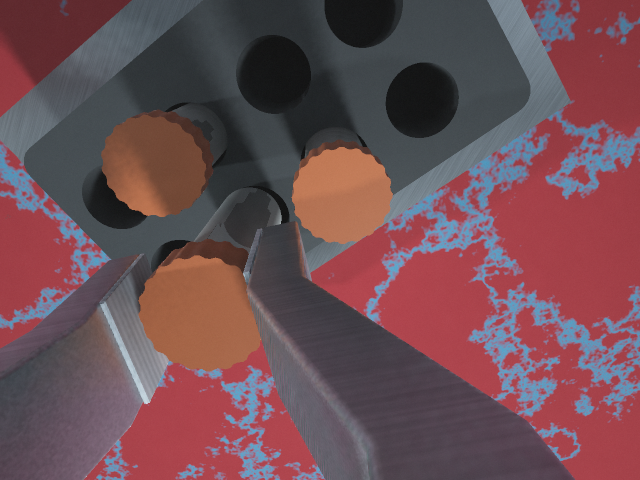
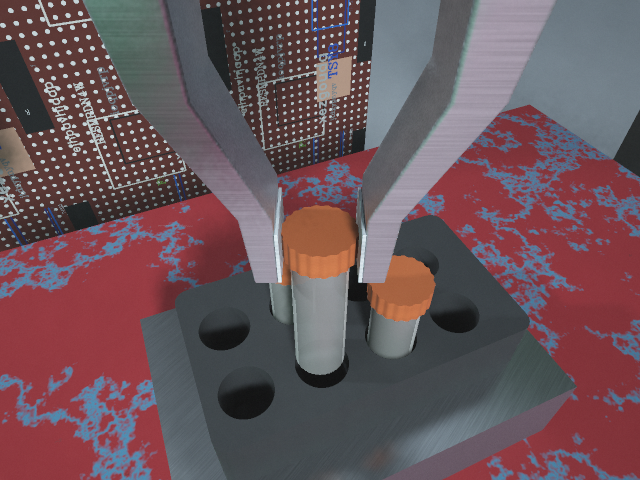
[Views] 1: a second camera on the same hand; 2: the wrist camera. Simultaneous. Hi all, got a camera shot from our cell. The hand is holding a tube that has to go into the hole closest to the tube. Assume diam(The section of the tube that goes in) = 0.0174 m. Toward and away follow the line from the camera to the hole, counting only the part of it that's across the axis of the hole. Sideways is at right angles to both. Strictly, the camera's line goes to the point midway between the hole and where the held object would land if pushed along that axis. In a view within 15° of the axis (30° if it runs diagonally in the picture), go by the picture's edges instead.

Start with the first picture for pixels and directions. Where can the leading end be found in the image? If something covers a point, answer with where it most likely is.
[251, 216]
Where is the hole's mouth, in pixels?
[256, 218]
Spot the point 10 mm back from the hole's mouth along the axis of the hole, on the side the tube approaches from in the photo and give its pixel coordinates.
[252, 230]
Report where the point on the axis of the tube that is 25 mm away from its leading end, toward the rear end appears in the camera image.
[237, 246]
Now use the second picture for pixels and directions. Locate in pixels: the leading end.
[319, 354]
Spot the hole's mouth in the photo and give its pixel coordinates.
[321, 362]
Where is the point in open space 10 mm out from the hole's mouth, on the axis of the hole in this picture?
[322, 347]
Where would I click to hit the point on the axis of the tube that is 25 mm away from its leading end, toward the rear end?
[319, 310]
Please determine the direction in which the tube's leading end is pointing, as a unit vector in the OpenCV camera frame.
[0.00, 0.74, 0.67]
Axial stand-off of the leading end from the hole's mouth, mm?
2.6 mm
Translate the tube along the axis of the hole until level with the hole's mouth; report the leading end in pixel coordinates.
[319, 358]
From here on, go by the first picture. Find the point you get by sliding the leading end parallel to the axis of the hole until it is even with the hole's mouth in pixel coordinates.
[252, 213]
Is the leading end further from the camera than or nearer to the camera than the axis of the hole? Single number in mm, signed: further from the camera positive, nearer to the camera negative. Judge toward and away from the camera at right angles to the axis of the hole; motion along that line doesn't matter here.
-1.0
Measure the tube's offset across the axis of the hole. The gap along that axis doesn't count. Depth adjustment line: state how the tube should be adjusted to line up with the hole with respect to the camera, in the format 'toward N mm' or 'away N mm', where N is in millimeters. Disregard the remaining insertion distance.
away 1.0 mm
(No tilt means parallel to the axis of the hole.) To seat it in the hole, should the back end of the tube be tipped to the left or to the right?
right
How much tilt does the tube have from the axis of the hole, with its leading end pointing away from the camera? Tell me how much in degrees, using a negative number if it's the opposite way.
3
